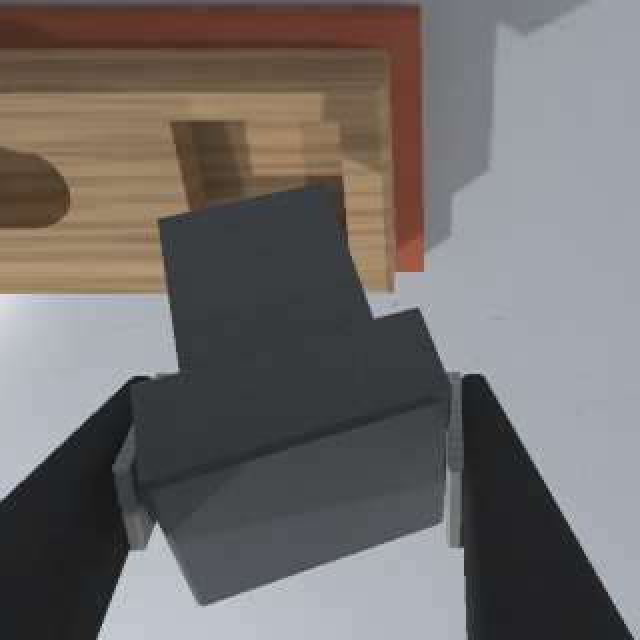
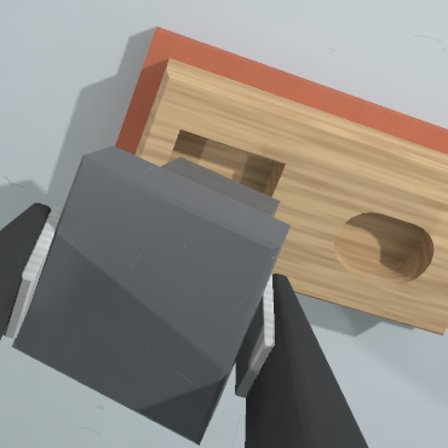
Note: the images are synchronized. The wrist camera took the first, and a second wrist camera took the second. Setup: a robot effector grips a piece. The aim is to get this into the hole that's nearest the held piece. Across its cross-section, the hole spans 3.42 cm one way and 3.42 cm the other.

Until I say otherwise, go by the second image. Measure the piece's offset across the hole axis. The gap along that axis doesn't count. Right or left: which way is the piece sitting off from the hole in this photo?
left
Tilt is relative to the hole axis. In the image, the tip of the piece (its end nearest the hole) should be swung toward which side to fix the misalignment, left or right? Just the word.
left
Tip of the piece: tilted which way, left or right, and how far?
15° to the right
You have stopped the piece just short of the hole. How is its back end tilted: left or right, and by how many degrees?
Left, 15°
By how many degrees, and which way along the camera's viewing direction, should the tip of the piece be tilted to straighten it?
14° toward the camera
